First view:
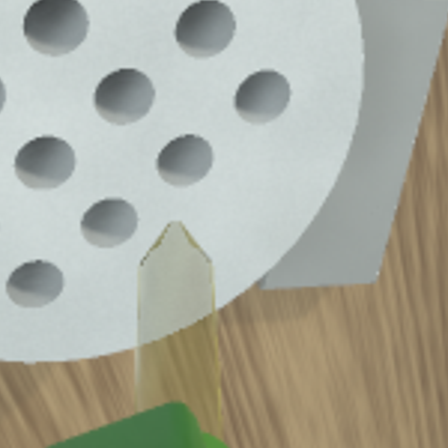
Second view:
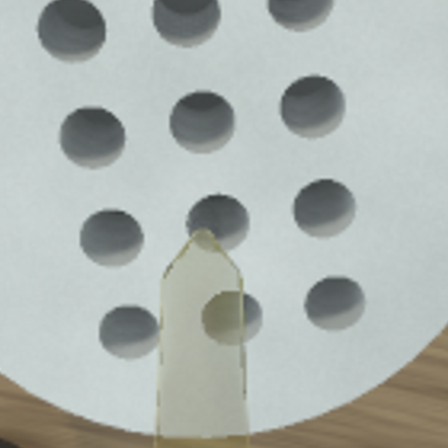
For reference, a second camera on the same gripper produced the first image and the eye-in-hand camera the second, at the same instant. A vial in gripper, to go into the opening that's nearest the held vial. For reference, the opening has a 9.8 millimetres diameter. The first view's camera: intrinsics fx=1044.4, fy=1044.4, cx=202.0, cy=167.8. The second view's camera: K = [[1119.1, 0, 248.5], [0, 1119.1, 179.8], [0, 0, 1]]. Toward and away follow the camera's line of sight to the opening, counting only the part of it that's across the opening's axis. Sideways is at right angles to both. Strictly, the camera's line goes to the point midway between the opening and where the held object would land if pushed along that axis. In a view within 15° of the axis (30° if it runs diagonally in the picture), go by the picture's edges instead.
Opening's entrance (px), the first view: (124, 97)
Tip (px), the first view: (175, 227)
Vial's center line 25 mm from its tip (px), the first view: (177, 378)
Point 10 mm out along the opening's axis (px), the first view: (139, 126)
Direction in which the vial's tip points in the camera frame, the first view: [-0.03, -0.61, 0.79]
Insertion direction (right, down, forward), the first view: [-0.29, -0.49, 0.82]
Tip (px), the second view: (202, 236)
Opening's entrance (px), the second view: (202, 122)
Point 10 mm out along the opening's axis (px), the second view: (203, 144)
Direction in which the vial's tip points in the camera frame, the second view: [-0.03, -0.61, 0.79]
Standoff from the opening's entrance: 36.8 mm
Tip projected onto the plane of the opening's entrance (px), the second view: (199, 135)
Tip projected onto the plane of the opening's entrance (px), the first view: (111, 101)
